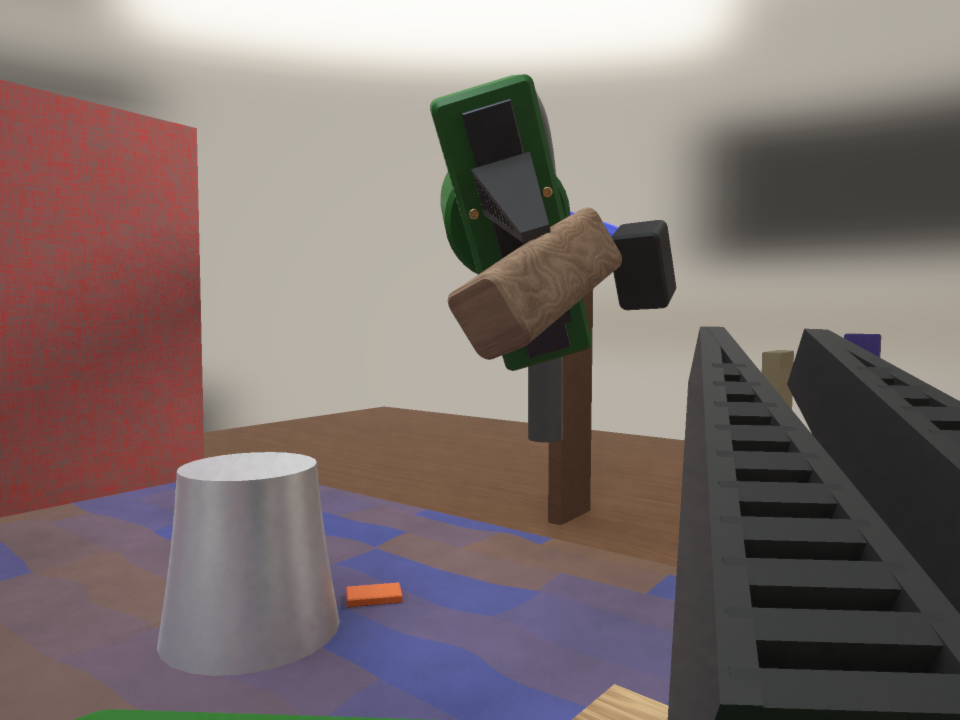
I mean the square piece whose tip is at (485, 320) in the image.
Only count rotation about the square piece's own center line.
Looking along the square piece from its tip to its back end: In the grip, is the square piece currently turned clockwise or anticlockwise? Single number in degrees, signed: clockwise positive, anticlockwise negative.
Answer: -20

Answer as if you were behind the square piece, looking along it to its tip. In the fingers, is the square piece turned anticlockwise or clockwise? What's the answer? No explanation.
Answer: clockwise

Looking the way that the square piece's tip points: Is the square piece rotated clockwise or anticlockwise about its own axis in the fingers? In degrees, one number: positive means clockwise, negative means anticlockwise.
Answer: 20
